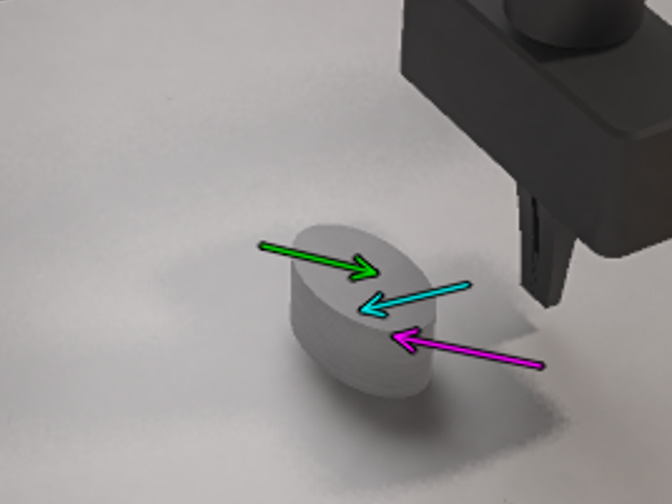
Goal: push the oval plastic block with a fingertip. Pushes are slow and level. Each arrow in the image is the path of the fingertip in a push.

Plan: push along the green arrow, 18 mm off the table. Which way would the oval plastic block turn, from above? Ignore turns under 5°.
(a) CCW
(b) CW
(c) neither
b
